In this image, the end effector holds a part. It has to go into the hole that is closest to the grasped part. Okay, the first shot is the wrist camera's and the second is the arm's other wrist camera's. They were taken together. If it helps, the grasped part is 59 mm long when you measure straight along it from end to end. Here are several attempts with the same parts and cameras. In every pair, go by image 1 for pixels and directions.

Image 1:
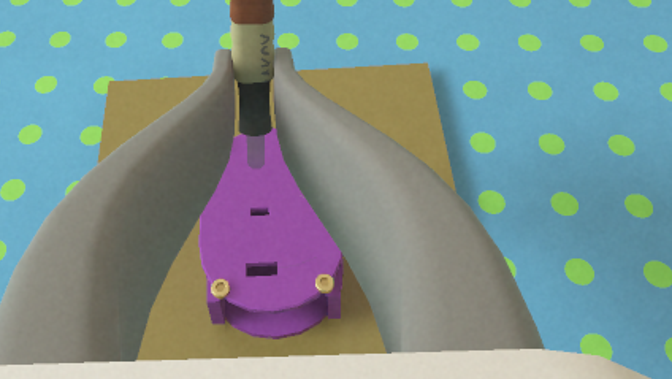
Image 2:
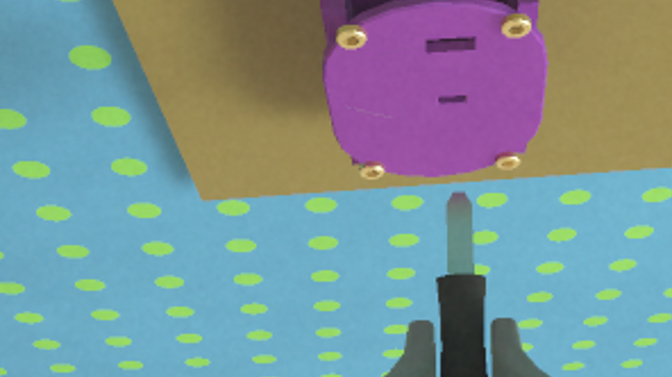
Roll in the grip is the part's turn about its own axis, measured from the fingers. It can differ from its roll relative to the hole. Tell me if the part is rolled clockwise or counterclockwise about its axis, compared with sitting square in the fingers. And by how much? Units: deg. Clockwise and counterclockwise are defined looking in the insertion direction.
0°
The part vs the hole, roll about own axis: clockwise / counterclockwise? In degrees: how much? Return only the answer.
0°
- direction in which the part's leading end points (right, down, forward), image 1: [0.02, 0.74, 0.67]

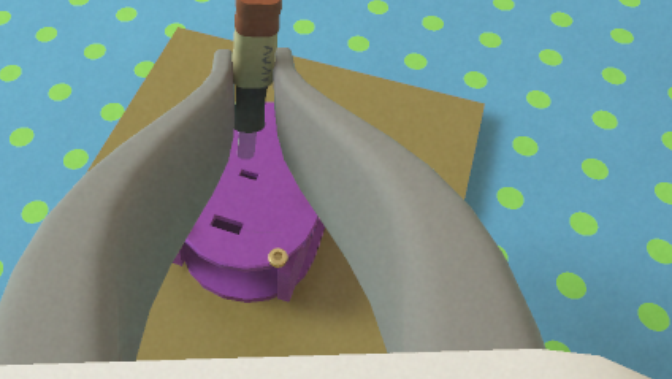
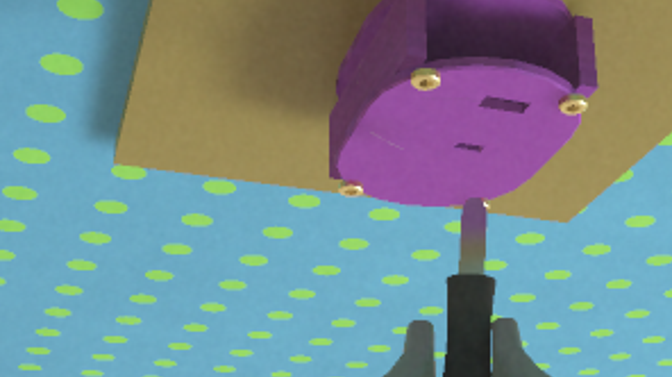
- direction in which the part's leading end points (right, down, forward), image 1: [-0.06, 0.67, 0.74]
